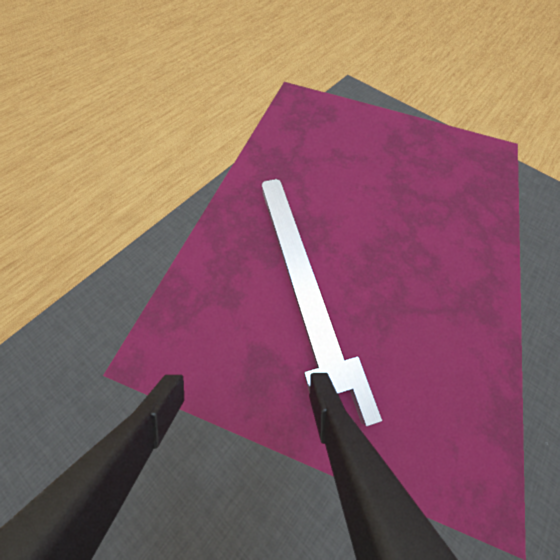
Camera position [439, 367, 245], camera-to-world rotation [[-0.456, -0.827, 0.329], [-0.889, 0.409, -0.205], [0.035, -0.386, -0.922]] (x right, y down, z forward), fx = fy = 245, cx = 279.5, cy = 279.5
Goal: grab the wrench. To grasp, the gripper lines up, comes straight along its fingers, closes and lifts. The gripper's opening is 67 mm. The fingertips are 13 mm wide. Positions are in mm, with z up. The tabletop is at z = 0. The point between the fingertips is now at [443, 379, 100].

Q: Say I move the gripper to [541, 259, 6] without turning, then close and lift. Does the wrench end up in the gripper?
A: No

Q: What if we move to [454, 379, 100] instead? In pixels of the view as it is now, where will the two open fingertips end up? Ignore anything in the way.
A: [178, 369] and [300, 367]

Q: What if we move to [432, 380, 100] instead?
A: [189, 410] and [318, 407]

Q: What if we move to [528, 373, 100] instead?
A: [150, 257] and [253, 258]

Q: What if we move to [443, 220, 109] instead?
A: [423, 262] and [524, 262]

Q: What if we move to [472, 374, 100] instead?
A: [176, 334] and [292, 333]

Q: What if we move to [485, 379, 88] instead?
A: [169, 323] and [274, 322]

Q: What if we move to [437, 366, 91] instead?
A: [216, 386] and [332, 384]

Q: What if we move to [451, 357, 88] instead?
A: [222, 357] and [331, 355]
